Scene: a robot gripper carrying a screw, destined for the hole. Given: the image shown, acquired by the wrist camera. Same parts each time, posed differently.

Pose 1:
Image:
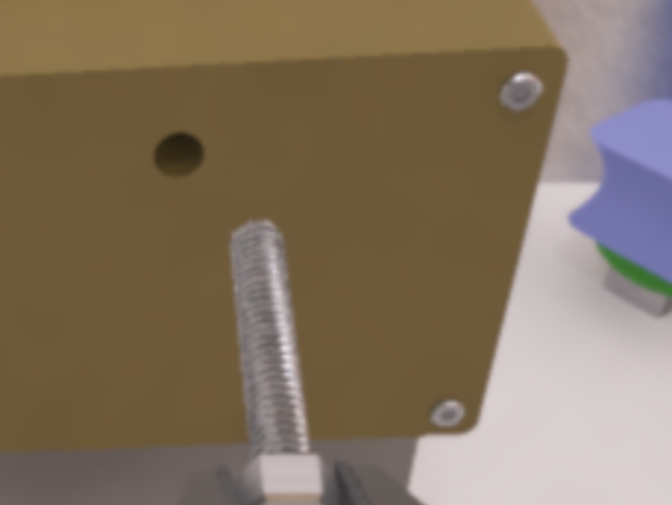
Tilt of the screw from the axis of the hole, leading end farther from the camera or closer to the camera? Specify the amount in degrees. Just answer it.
closer, 7°
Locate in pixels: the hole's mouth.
[178, 155]

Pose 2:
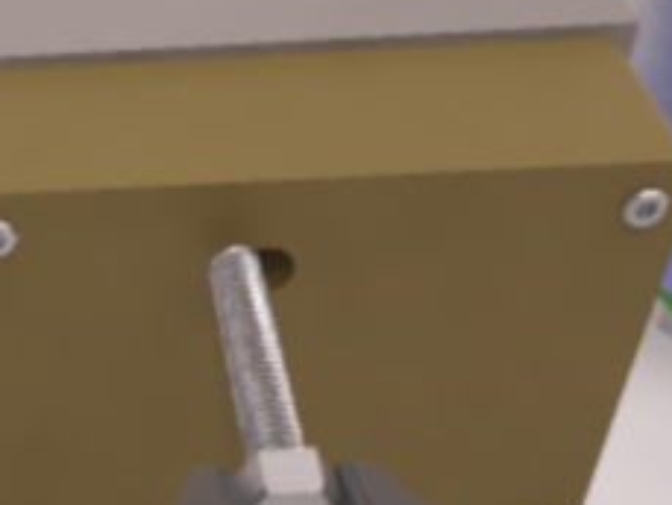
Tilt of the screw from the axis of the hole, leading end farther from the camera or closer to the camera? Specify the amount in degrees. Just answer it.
0°
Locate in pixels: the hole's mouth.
[267, 270]
